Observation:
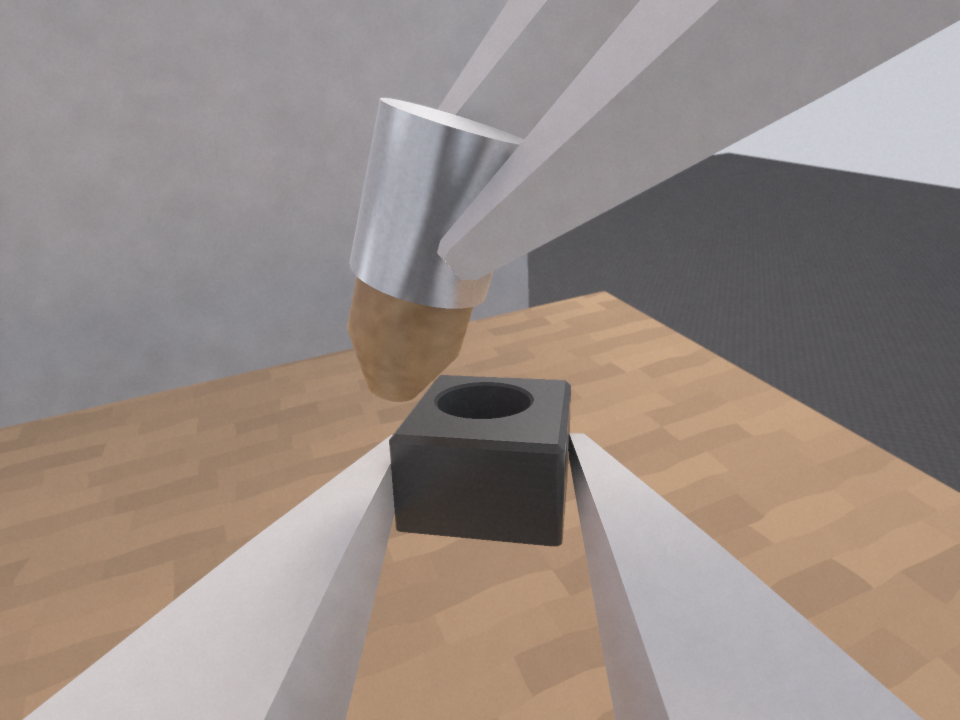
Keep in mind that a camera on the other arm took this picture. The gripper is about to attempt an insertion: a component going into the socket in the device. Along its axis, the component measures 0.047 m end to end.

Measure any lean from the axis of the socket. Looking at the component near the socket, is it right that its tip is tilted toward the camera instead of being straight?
No
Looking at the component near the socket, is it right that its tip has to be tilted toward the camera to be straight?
Yes
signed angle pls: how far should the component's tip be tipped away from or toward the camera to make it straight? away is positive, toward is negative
-10°
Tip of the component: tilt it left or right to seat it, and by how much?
Right by 16°
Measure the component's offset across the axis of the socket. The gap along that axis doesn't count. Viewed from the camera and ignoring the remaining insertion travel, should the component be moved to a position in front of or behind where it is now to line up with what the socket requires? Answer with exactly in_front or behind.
behind
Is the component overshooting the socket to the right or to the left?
left
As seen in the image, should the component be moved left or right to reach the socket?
Right
